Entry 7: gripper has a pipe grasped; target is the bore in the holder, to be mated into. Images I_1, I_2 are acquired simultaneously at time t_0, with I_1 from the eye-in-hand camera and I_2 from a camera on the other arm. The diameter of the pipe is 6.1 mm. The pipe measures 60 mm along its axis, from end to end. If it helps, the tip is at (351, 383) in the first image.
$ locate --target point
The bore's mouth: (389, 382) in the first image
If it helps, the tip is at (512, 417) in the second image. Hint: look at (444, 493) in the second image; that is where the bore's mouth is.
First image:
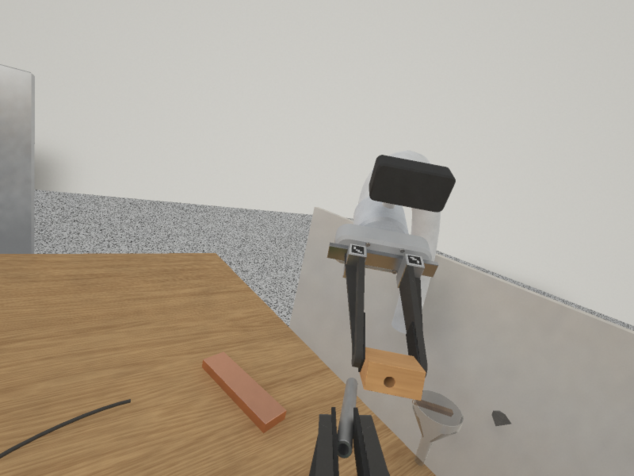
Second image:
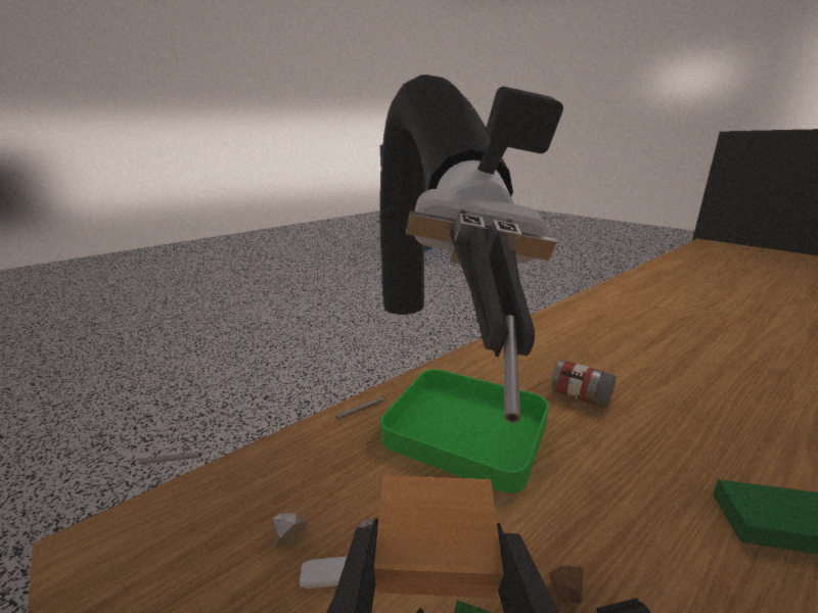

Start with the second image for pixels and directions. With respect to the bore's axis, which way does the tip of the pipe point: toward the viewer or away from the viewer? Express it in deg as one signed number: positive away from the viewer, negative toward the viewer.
1
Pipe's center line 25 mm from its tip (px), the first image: (349, 404)
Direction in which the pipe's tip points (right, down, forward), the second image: [-0.17, 0.62, -0.77]
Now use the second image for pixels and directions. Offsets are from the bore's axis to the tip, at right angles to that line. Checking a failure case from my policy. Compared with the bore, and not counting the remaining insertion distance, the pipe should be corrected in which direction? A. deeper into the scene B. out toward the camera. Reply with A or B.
A
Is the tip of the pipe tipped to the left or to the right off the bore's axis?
Left
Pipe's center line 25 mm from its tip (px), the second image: (511, 370)
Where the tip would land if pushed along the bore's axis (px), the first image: (348, 363)
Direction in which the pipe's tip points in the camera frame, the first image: [0.16, 0.08, 0.98]
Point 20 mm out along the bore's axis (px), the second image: (442, 443)
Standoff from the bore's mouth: 28 mm
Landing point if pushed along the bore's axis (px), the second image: (526, 486)
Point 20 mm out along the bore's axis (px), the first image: (396, 398)
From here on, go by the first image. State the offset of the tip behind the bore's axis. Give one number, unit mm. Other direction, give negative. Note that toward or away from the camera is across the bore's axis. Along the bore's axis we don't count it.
-19
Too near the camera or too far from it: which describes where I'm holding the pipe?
Too near the camera.
